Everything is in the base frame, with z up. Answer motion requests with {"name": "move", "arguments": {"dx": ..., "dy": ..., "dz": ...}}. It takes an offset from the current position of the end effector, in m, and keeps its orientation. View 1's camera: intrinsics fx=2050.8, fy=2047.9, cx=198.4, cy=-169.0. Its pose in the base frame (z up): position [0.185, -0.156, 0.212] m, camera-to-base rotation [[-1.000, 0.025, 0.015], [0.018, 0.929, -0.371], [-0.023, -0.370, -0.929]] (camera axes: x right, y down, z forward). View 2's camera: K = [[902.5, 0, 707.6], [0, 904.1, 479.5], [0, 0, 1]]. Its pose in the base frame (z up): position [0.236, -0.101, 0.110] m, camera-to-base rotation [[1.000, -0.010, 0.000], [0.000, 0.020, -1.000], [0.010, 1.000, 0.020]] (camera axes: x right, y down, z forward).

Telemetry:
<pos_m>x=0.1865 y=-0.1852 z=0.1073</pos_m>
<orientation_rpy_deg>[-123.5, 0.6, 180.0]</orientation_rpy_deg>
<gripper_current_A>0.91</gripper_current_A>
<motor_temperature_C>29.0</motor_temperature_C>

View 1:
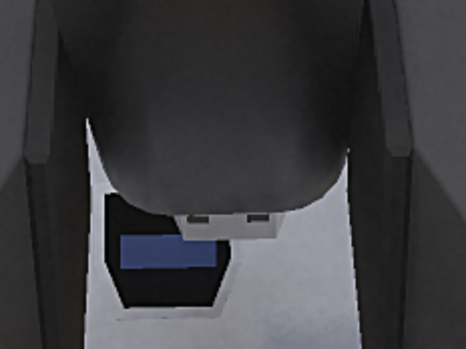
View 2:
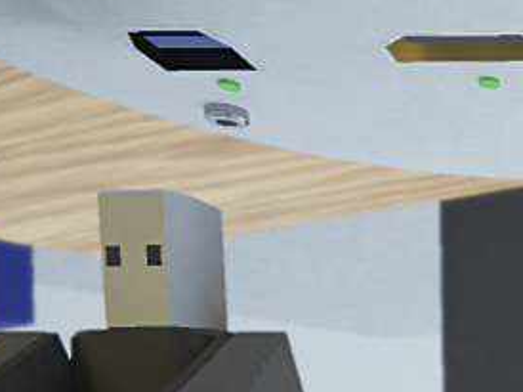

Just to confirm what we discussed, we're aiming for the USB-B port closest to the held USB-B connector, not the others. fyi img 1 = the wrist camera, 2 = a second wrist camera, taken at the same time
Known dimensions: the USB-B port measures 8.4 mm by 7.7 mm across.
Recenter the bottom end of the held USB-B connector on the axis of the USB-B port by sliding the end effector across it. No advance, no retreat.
{"name": "move", "arguments": {"dx": 0.0043, "dy": 0.0018, "dz": 0.0000}}

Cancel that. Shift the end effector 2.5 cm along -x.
{"name": "move", "arguments": {"dx": -0.0250, "dy": 0.0000, "dz": 0.0000}}
